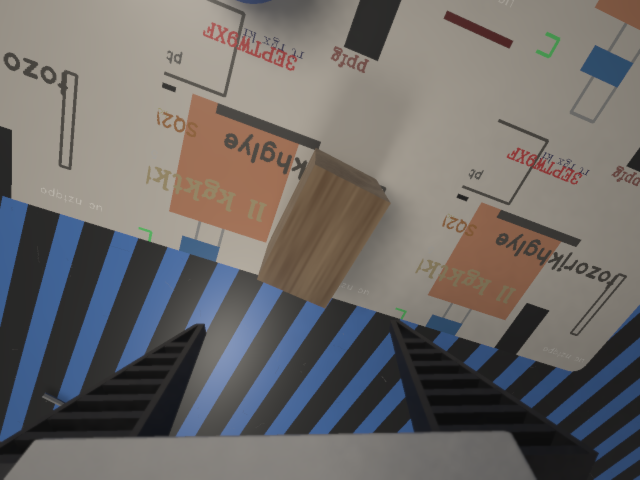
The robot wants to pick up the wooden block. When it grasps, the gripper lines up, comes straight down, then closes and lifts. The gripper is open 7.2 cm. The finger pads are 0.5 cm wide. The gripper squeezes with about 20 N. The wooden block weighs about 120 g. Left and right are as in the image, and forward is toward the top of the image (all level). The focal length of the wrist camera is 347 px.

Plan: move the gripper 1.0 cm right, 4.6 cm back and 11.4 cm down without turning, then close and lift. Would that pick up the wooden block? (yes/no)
no

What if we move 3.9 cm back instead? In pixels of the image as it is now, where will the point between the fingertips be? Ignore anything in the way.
[299, 399]

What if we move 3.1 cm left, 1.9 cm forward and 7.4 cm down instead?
[248, 216]
